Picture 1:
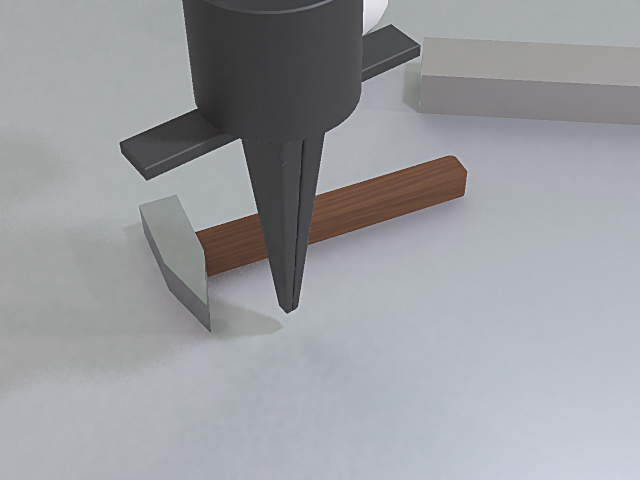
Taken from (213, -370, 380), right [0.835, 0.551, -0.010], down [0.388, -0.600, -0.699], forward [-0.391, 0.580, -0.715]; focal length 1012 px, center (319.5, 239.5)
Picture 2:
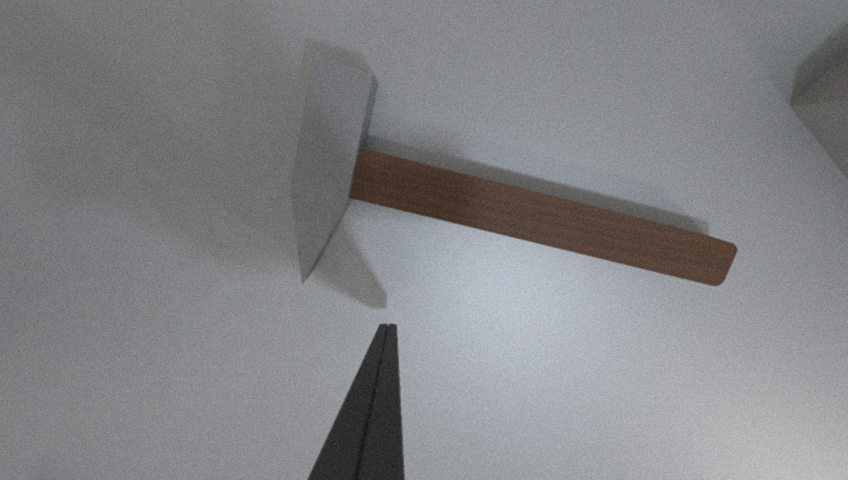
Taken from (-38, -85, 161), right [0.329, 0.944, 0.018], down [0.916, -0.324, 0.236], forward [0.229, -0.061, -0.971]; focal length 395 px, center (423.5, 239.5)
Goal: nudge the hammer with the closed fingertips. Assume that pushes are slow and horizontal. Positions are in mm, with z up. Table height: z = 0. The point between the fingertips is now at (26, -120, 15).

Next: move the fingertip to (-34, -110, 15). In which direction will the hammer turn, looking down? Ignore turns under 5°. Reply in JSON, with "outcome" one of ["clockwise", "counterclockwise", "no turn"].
{"outcome": "no turn"}
